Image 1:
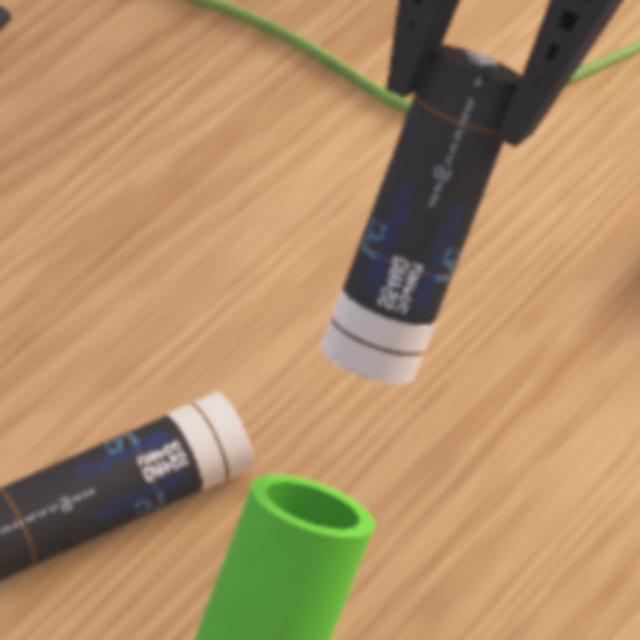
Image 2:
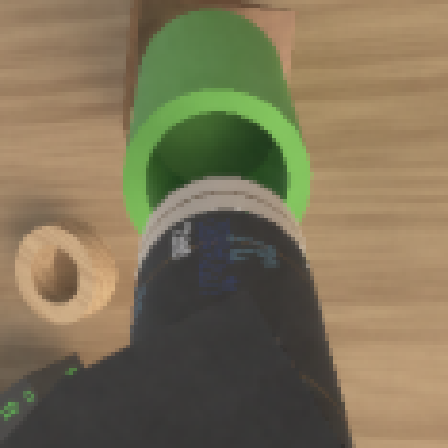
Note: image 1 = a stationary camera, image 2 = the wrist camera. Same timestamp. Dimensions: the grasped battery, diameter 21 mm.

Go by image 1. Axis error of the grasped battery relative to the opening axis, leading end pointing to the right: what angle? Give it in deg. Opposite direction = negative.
0

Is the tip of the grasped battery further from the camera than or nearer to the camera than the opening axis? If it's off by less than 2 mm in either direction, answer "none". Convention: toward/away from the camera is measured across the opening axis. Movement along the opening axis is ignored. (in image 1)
none
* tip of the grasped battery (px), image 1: (366, 363)
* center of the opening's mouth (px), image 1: (313, 505)
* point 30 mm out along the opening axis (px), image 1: (359, 383)
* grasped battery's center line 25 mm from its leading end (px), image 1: (406, 258)
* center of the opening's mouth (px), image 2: (217, 181)
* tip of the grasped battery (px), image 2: (222, 256)
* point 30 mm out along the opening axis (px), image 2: (220, 245)
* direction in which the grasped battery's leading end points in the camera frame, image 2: [-0.07, -0.21, 0.97]
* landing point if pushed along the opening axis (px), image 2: (217, 180)
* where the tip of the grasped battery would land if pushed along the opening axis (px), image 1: (313, 505)
